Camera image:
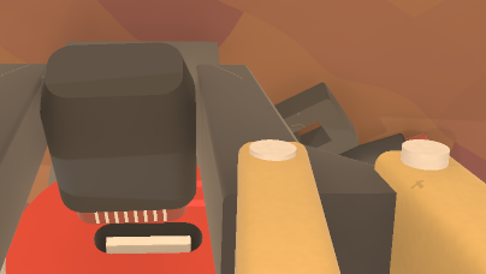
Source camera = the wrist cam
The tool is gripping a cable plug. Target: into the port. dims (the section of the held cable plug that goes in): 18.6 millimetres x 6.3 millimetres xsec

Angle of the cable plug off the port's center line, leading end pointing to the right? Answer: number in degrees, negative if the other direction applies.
+3

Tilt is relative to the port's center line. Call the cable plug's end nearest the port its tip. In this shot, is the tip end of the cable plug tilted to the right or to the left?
It's tilted to the right.

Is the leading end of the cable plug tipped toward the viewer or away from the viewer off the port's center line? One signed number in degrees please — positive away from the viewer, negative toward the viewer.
+10

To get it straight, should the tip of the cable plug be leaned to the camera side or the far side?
Lean it 10° to the camera side.

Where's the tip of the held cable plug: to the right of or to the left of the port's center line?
Left

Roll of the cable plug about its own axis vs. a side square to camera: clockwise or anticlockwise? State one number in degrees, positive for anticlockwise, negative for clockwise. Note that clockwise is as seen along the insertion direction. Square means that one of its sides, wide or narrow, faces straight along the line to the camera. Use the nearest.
-7

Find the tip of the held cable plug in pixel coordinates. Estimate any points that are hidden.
(132, 207)

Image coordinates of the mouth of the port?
(148, 237)

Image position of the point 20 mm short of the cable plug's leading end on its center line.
(123, 137)

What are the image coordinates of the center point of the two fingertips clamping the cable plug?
(123, 101)

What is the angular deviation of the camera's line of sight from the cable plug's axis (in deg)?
32 deg

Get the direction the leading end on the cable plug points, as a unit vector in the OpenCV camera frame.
[0.00, 0.65, 0.76]

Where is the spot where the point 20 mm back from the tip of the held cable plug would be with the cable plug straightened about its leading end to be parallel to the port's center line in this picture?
(130, 119)

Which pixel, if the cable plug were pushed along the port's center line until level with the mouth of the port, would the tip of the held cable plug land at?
(132, 238)
